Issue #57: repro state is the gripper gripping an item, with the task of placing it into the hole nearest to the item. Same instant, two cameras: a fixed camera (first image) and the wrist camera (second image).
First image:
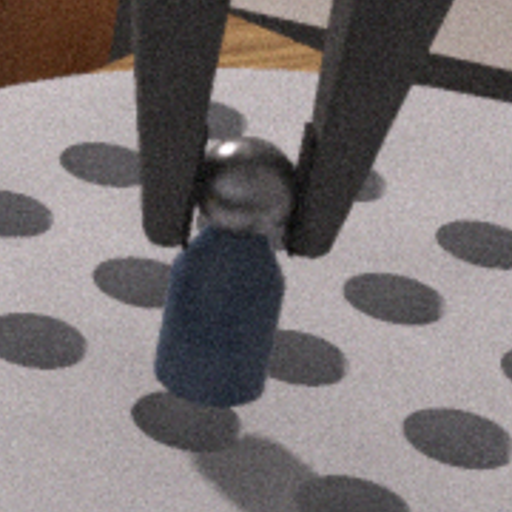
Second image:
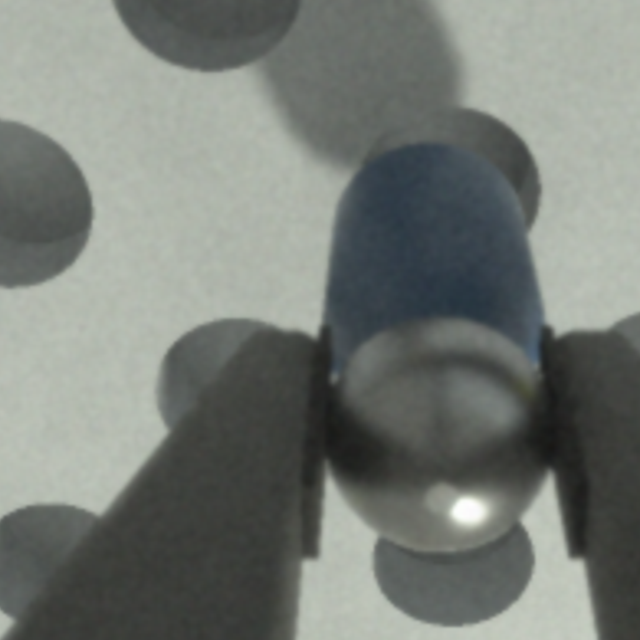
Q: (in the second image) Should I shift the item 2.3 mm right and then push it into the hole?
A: Yes. It's already straight, so go ahead.
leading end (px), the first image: (208, 378)
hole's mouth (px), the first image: (187, 420)
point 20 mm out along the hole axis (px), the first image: (207, 318)
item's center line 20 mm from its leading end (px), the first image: (228, 274)
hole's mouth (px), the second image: (448, 194)
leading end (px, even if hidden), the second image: (428, 231)
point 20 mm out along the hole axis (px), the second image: (456, 279)
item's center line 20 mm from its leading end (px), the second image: (433, 327)
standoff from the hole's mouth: 8.1 mm
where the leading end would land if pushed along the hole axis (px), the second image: (426, 199)
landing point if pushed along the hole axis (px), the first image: (200, 420)
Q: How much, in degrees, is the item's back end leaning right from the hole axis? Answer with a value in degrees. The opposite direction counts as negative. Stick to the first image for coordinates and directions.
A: 0
